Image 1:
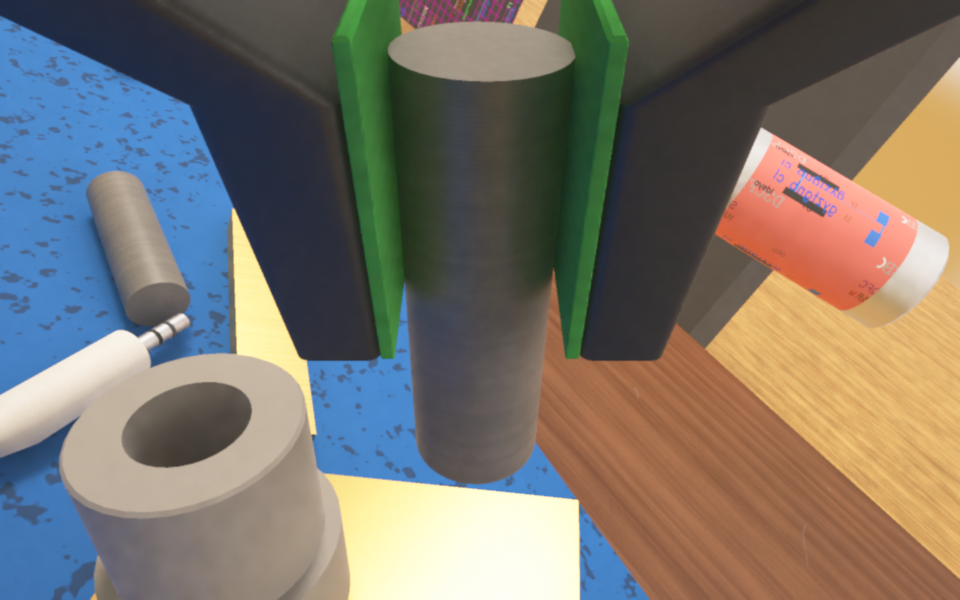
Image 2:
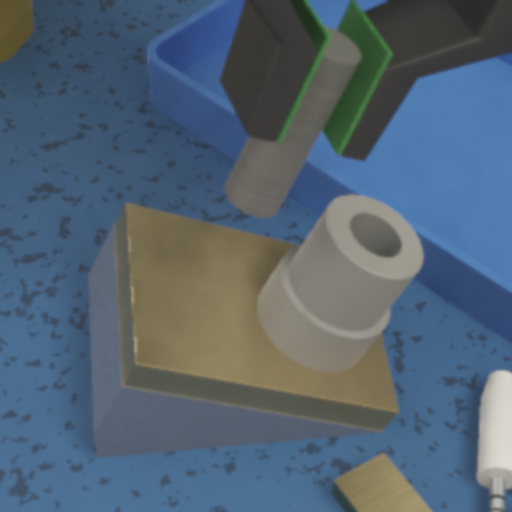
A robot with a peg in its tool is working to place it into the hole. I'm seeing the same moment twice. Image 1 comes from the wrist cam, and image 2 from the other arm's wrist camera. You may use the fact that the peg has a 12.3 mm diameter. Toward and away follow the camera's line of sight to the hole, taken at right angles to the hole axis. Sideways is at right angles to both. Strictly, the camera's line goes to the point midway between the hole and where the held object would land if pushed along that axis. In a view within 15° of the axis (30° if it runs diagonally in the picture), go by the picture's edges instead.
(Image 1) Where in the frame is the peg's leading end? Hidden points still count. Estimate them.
(475,433)
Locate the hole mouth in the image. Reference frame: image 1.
(188,421)
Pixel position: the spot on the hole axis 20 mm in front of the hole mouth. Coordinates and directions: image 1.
(138,259)
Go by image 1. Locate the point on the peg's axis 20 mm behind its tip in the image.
(478,276)
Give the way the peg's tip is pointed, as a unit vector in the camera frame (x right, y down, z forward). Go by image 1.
[-0.02, 0.78, 0.62]
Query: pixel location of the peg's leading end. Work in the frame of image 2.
(251,197)
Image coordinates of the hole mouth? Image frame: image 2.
(376,235)
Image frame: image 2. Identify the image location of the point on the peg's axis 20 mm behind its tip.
(291,121)
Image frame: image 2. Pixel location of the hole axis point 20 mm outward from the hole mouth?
(422,171)
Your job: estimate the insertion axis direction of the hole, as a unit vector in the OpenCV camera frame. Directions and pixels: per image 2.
[-0.45, 0.59, 0.68]
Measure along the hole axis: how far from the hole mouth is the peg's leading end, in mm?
2 mm
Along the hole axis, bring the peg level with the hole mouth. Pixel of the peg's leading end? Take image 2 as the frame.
(248,203)
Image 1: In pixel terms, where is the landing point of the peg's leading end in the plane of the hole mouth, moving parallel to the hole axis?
(475,446)
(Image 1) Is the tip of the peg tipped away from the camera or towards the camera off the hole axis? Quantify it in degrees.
5° away
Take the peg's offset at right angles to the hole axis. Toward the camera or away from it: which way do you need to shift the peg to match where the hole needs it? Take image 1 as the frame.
Away
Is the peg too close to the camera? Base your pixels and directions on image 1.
Yes.
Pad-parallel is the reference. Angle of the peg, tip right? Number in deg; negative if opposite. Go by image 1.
-1
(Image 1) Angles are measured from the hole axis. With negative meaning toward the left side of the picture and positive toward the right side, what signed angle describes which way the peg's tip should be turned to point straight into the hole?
-2°
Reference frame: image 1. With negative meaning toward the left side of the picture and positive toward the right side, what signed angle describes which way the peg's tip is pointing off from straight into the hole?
+2°
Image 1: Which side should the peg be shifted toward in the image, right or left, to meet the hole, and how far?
Left, 29 mm
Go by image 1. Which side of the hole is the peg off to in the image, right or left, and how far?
Right, 29 mm
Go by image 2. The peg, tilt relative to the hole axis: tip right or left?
Right
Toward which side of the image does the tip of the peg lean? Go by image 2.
Right
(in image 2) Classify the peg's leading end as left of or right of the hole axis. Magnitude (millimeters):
27 mm left
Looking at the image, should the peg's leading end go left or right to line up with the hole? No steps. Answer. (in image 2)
Right
